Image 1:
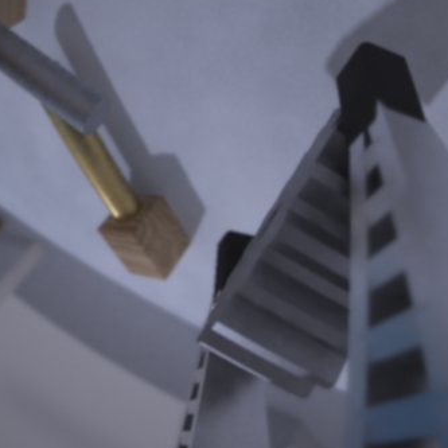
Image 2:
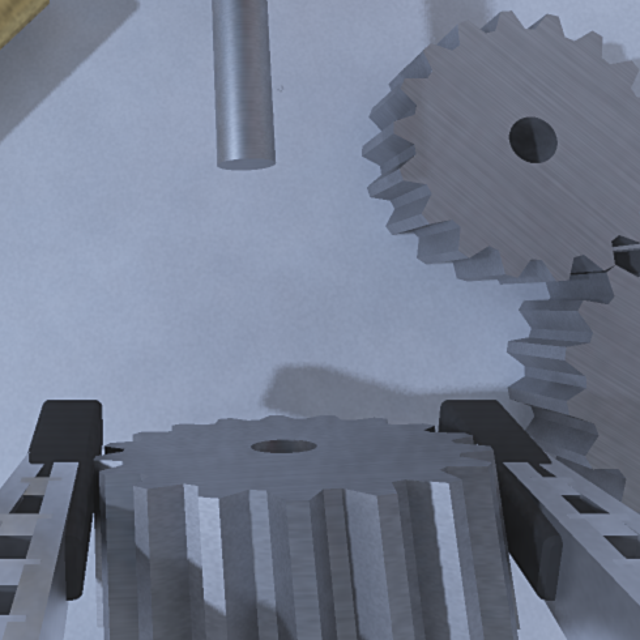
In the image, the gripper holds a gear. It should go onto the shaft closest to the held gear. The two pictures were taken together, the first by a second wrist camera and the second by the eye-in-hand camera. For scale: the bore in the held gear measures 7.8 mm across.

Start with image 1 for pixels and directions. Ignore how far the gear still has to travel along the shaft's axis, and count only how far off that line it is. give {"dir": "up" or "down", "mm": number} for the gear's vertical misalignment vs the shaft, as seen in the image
{"dir": "up", "mm": 1.4}
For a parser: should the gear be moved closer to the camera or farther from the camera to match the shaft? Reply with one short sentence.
It should be moved farther from the camera.
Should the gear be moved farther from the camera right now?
Yes
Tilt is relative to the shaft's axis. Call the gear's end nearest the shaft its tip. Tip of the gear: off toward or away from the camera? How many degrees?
Away, 2°
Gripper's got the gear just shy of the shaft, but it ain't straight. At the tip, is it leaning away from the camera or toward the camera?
Away
